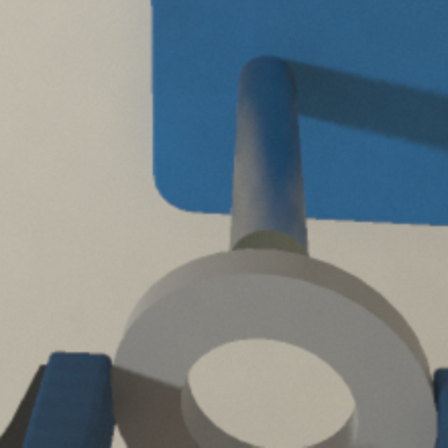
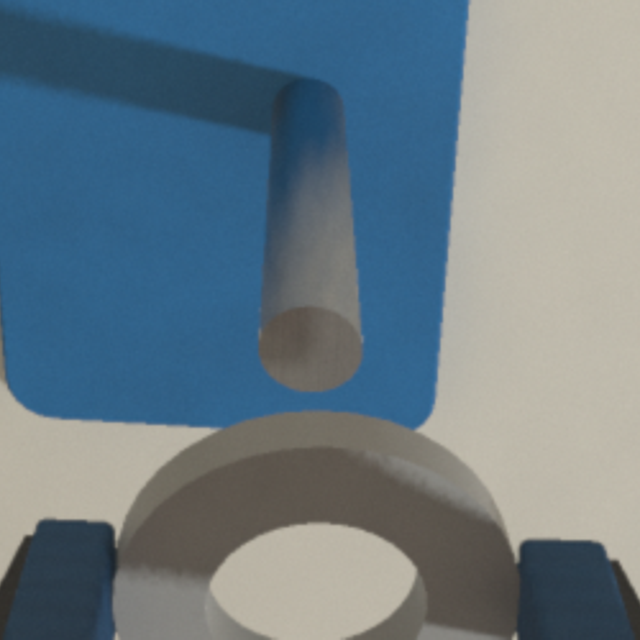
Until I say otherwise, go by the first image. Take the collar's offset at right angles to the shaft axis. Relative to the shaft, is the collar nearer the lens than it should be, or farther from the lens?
Nearer

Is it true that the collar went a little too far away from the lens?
No

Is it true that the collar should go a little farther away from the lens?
Yes

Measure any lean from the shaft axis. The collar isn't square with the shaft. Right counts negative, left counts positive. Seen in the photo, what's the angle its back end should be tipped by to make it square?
-5°

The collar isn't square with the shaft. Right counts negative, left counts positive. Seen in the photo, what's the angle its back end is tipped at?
5°

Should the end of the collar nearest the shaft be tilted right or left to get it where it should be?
left
